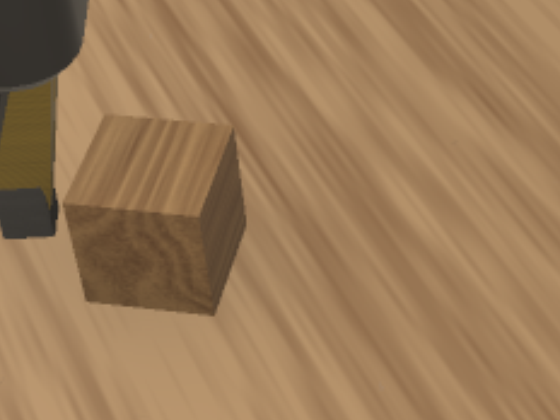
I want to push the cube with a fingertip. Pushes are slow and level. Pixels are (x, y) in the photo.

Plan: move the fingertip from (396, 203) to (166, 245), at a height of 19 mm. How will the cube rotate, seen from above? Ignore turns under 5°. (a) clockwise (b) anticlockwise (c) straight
a
